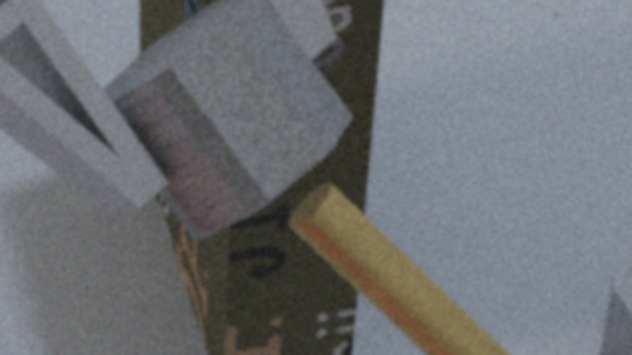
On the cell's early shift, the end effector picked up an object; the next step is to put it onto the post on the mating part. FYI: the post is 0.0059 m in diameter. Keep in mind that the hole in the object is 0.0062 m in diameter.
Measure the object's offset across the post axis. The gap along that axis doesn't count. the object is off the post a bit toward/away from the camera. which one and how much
away, 1.8 mm
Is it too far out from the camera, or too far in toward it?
Too far out from the camera, 1.8 mm.
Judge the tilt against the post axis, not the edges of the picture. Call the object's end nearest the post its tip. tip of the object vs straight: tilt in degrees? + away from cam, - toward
-4°
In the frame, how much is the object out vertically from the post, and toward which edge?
0.7 mm, toward the bottom edge
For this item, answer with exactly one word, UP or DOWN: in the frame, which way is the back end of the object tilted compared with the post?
UP
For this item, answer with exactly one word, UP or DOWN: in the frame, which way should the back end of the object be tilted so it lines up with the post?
DOWN
